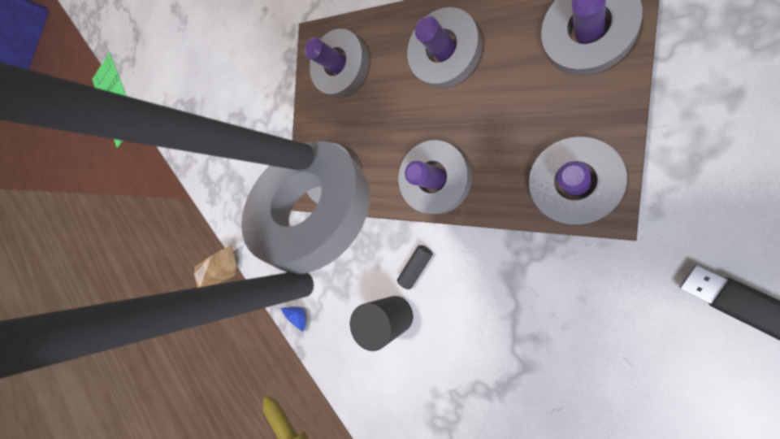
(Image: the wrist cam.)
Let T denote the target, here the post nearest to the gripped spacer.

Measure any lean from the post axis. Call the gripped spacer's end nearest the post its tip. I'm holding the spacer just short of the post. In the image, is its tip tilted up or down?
Down
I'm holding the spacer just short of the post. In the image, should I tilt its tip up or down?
Up
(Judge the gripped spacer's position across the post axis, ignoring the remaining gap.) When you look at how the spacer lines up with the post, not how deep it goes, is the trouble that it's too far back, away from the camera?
No
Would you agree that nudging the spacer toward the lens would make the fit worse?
Yes
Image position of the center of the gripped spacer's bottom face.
[313, 212]
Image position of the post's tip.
[414, 172]
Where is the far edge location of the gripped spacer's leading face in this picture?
[269, 204]
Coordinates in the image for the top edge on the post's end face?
[415, 164]
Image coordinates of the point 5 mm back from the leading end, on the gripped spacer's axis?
[302, 204]
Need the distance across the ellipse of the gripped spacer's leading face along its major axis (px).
130
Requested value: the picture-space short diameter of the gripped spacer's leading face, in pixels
92
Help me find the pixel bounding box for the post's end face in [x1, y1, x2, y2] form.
[406, 164, 421, 180]
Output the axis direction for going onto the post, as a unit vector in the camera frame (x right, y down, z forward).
[0.48, 0.00, 0.88]
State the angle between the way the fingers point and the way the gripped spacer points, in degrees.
25
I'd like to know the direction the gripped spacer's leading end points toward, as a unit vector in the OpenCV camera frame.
[0.42, 0.42, 0.80]
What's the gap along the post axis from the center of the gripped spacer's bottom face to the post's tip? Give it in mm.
74.8 mm
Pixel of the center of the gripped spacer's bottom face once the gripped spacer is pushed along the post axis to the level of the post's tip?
[416, 215]
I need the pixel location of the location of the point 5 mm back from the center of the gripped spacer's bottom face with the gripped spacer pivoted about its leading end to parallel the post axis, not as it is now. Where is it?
[301, 211]
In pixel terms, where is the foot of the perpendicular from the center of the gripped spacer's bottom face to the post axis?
[310, 144]
